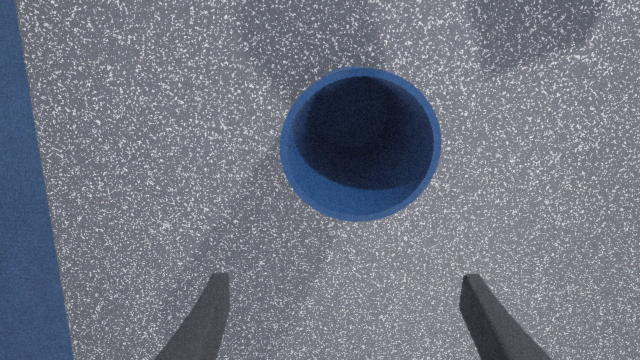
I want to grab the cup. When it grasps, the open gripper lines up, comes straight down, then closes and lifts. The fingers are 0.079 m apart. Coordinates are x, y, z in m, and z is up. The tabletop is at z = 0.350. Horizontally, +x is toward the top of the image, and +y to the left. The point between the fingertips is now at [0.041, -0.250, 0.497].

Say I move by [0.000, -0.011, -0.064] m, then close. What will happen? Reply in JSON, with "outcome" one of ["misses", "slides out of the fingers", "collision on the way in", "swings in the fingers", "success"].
{"outcome": "misses"}
